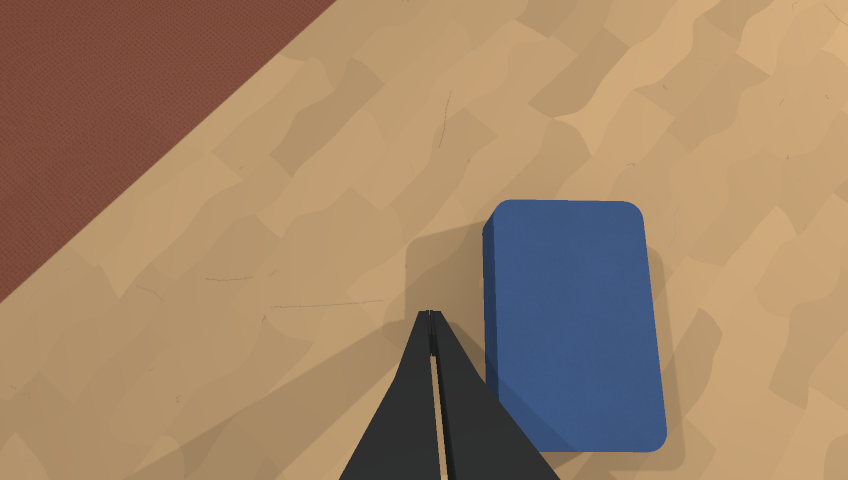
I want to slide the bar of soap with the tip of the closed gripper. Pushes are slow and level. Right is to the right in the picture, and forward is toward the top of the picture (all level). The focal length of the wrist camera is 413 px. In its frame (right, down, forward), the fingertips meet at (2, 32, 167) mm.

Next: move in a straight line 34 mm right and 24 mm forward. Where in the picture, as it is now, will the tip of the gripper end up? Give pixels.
(509, 261)

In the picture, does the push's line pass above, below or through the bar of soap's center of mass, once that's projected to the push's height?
Above it

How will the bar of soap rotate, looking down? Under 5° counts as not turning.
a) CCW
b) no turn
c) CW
c

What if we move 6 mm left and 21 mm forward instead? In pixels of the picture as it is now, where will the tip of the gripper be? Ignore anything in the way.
(415, 269)

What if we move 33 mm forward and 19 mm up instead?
(431, 229)
